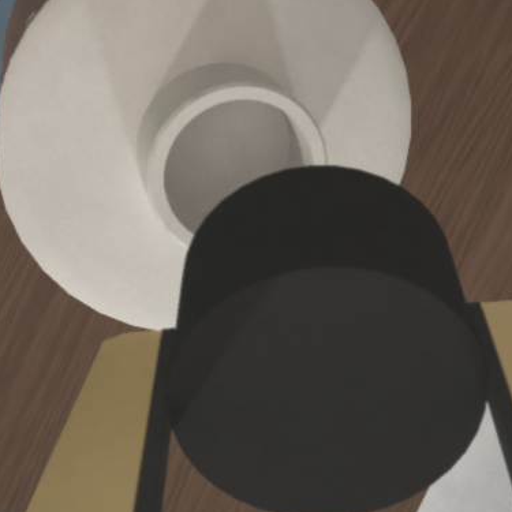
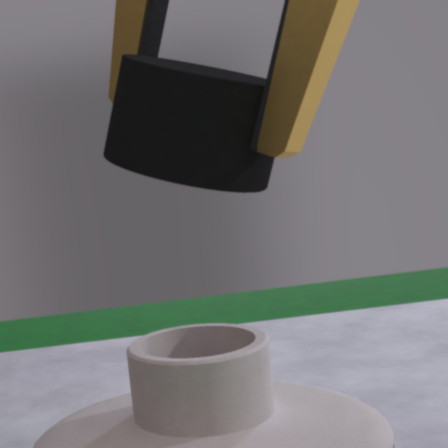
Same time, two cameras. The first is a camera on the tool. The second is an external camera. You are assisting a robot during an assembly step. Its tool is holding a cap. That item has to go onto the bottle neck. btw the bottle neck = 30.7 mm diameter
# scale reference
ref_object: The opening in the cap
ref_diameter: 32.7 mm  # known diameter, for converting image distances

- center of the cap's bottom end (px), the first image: (318, 282)
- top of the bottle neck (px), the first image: (240, 173)
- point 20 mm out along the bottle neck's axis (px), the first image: (269, 216)
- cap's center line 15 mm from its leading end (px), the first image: (325, 361)
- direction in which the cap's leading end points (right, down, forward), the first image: [-0.04, -0.38, 0.92]
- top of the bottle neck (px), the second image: (196, 341)
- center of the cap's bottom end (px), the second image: (184, 171)
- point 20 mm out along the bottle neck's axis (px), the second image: (187, 250)
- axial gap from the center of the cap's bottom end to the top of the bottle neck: 36 mm
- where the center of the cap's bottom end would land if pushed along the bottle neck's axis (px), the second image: (200, 336)
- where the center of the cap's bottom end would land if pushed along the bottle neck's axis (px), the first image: (255, 190)
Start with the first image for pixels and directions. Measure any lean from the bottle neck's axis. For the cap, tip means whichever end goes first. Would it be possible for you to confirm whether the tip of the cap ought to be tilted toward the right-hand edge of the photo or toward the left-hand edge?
It ought to be tilted toward the left-hand edge.
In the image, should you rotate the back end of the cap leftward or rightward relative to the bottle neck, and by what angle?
Rightward, 13.4°
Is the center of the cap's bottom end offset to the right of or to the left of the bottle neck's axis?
right
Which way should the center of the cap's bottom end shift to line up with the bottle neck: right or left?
left
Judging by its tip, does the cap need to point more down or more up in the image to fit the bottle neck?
down
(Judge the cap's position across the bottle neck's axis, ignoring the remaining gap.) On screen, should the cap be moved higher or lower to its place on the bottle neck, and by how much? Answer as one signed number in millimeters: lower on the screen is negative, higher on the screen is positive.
+3 mm
